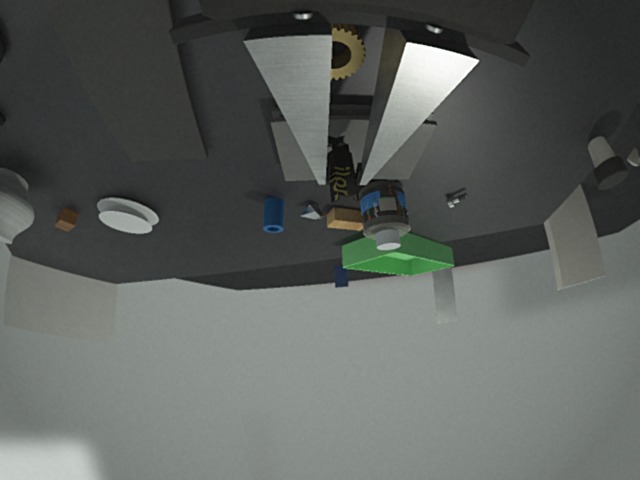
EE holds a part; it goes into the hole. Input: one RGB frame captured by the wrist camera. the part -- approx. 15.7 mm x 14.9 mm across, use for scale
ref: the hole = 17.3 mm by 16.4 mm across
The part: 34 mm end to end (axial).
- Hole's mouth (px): [335, 142]
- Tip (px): [339, 150]
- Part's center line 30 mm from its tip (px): [345, 193]
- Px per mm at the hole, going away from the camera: 1.0
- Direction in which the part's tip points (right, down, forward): [-0.07, -0.95, 0.31]
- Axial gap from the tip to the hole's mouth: 6.4 mm
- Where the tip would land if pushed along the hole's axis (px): [338, 142]
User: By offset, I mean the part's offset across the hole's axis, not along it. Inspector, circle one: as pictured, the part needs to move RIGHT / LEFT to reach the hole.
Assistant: Left
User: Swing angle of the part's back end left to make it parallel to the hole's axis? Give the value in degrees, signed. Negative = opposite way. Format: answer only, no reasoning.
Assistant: 3
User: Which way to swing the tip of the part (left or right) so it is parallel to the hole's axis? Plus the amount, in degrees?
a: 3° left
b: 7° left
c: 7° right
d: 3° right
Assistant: d
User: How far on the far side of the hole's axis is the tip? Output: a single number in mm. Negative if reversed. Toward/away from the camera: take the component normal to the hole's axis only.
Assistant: -0.6
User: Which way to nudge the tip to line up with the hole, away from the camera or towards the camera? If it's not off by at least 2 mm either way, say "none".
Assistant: none
